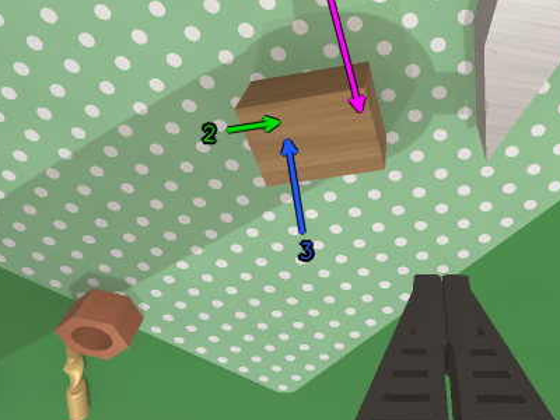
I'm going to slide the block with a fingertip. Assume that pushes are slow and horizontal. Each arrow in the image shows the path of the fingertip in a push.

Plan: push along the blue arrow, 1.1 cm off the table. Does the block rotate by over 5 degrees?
Yes.

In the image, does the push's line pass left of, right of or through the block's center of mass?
Left of it

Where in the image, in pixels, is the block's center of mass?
(317, 124)

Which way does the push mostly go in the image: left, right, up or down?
up

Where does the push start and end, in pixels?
From (302, 231) to (287, 141)
